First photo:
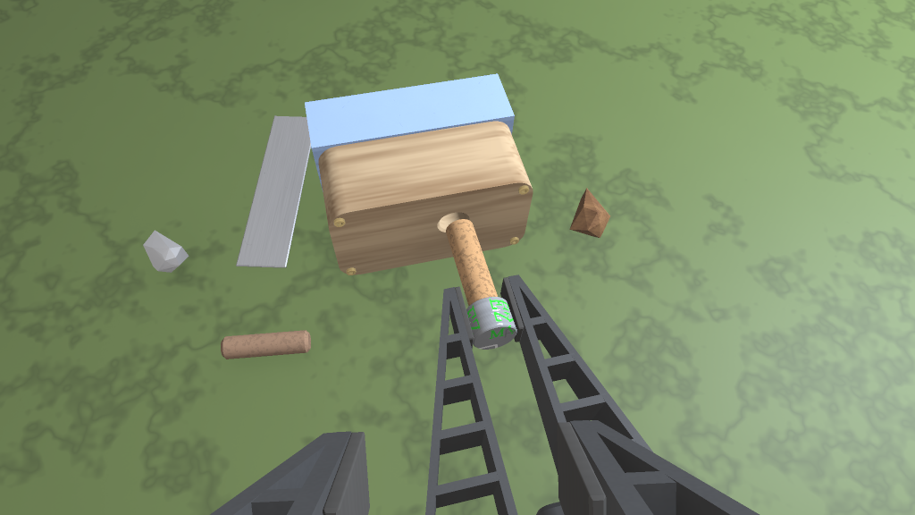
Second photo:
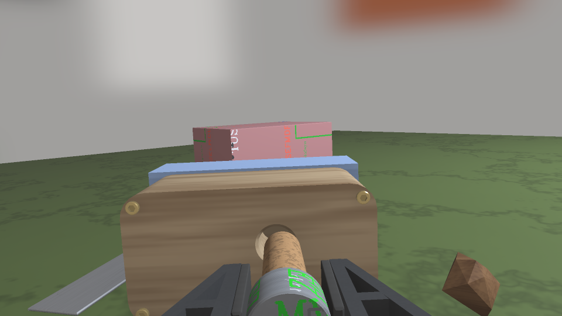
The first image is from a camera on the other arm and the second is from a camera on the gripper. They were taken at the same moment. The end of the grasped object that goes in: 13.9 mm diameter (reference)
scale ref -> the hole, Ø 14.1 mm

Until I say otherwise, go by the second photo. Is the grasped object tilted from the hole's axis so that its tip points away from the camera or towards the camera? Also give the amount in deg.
away, 3.5°
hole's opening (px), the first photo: (453, 222)
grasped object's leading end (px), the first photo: (459, 228)
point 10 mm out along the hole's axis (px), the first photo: (458, 239)
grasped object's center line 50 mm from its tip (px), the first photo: (487, 313)
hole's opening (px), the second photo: (276, 244)
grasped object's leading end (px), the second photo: (282, 249)
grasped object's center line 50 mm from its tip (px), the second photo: (287, 309)
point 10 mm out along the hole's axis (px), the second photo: (276, 254)
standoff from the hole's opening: 4 mm
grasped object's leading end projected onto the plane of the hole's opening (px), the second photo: (282, 246)
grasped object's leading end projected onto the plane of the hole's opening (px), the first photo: (457, 222)
